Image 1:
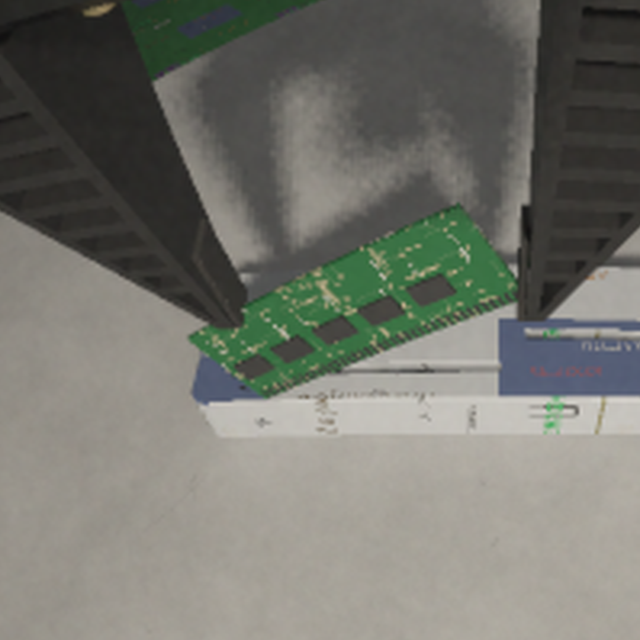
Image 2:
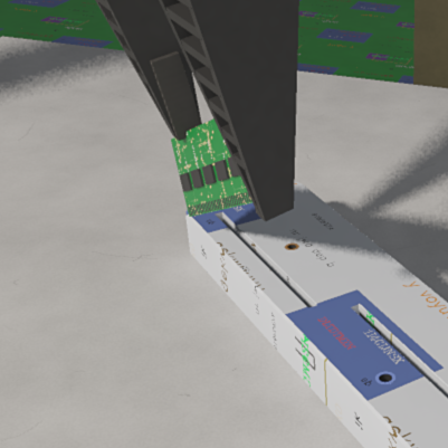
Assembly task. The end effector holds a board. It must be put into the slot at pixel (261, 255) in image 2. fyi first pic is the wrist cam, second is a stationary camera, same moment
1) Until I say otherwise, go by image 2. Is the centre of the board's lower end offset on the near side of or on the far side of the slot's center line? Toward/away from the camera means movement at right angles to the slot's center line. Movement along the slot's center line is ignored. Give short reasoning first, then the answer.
Image 2: leading end at [225, 208], slot at [261, 255]
Image 1: leading end at [383, 350], slot at [361, 368]
Let g be the gap along the axis, d the offset away from image 2's camera, and s the offset to the right in image 2
s ≈ -11.4 mm
In image 2 it looks 17.8 mm out along the axis: 0.86 g + 0.51 d + 0.01 s = 17.8
In image 1 it looks 6.4 mm across the axis (right is positive): -0.78 d + 0.63 s = 6.4
Solving: g = 31.2 mm, d = -17.4 mm
So: Near side

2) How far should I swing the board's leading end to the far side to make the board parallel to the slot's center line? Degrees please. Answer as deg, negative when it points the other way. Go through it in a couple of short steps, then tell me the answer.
If it were straight, the board would be seen about 62° from end-on
It's seen about 90° from end-on
Its tail end leans 90 - 62 = 28° to the far side, so its leading end points to the near side
So: 28

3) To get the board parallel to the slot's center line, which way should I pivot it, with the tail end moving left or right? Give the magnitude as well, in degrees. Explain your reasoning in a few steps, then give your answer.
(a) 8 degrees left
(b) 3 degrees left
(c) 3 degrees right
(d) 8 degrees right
Leading end at [225, 208]
30 mm back along its center line: [206, 126]
If it were straight, that would be at [218, 131]
The difference has a component of 12.5 px left
At about 3.02 px/mm, that's 12.5 / 3.02 = 4.1 mm
Its tail end leans asin(4.1 / 30) = 8° that way, so its leading end points right
So: d

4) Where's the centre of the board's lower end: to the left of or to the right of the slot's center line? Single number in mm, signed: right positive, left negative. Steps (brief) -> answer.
Leading end at [225, 208], slot at [261, 255]
Gap along the axis ≈ 31.2 mm
Pushed straight in, it lands at [232, 282]
Its miss has a component of 31.2 px left
Scale that way ≈ 2.73 px/mm
Offset = 31.2 / 2.73 = 11.4 mm
So: -11.4
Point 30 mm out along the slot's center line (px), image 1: [345, 303]
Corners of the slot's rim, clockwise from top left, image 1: [232, 368], [500, 362], [500, 371], [230, 377]
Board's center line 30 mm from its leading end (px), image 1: [308, 278]
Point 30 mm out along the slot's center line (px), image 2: [256, 187]
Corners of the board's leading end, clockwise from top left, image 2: [190, 216], [263, 200], [268, 199], [194, 215]
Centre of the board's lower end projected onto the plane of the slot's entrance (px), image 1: [396, 415]
